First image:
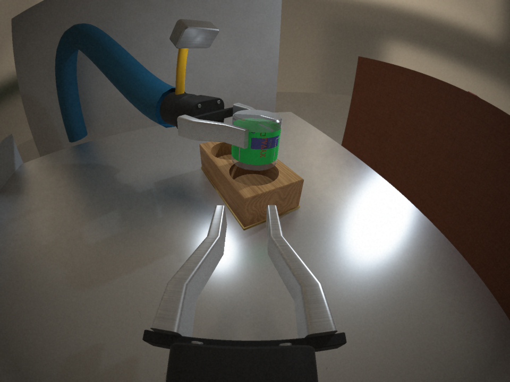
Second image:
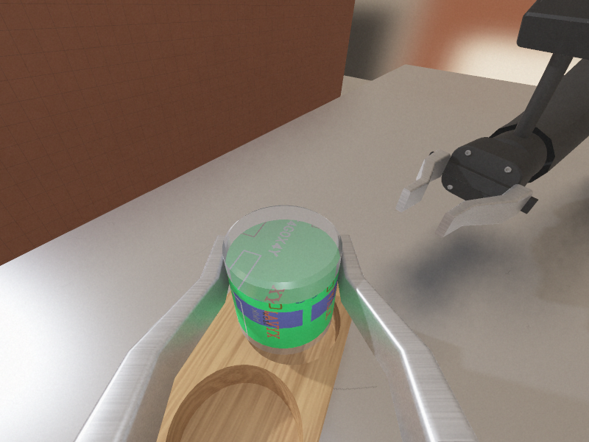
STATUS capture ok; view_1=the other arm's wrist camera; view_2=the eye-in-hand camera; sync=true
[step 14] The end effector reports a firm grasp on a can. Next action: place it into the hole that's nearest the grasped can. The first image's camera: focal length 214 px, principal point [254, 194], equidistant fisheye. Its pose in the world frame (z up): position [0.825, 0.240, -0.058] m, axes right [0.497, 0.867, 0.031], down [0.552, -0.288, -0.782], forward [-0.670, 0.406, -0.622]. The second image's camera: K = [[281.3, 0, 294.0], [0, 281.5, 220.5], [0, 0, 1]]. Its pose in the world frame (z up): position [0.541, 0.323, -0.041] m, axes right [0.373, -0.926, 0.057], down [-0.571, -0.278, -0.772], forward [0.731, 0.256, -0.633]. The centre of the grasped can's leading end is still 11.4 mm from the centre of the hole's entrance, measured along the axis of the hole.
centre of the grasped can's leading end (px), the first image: [254, 160]
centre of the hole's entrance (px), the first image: [254, 171]
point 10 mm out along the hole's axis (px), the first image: [254, 163]
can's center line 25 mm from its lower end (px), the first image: [255, 141]
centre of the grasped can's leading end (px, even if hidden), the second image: [285, 309]
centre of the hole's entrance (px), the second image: [291, 314]
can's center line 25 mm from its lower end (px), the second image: [284, 282]
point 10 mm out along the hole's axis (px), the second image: [292, 305]
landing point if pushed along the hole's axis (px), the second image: [284, 320]
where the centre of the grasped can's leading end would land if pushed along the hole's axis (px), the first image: [253, 168]
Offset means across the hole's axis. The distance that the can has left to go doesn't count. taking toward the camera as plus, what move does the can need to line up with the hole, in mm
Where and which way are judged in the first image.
+5.8 mm
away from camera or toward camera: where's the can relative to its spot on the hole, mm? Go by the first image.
away from camera, 5.8 mm
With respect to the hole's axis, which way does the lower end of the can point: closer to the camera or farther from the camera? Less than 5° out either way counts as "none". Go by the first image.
none
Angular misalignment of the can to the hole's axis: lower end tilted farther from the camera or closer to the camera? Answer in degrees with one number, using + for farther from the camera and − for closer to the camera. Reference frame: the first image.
-3
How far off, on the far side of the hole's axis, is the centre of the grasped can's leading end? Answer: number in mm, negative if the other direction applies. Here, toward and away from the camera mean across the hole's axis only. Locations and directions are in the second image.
-4.2
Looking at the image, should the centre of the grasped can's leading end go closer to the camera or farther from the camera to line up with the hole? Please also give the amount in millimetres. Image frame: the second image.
4.2 mm farther
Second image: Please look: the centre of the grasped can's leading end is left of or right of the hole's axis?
left
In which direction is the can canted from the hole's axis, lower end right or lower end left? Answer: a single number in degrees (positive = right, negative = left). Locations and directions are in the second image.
3
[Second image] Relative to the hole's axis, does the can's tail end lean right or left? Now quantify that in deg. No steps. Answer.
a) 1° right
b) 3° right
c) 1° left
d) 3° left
d
